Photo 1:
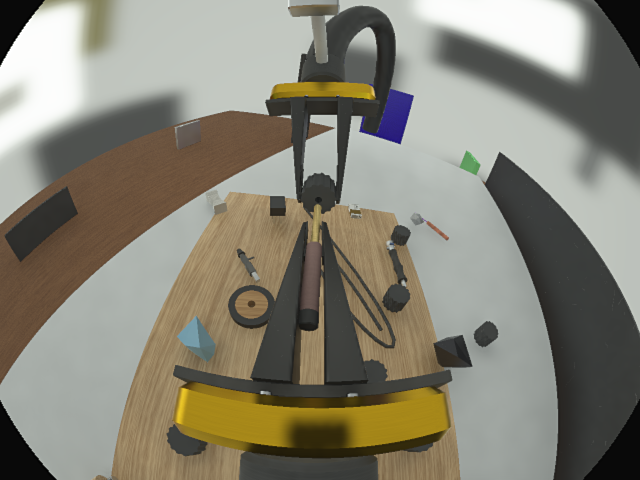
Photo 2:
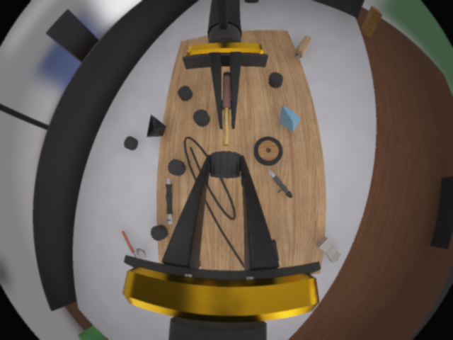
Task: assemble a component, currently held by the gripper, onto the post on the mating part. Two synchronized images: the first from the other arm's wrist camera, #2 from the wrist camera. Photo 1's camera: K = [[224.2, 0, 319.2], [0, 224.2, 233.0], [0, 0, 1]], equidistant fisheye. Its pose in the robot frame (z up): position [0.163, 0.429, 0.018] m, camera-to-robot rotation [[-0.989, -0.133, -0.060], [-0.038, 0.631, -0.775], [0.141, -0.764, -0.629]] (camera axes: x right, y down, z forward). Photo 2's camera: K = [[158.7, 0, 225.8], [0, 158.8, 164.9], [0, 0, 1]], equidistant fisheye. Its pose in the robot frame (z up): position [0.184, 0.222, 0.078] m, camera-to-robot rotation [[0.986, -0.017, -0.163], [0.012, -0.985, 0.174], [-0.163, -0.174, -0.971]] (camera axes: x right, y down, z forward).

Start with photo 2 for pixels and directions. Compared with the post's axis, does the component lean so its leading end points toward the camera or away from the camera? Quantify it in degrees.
0°

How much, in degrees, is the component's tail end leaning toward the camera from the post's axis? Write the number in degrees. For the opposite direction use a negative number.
0
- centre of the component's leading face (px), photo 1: [318, 199]
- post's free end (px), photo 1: [317, 207]
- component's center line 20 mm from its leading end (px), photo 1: [319, 188]
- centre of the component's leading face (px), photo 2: [225, 155]
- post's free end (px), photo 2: [225, 144]
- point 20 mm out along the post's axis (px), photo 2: [225, 163]
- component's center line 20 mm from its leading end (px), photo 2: [225, 174]
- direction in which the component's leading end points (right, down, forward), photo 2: [0.02, -0.98, 0.21]
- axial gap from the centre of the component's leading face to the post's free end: 11.4 mm
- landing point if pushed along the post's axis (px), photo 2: [225, 144]
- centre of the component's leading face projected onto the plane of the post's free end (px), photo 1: [317, 207]
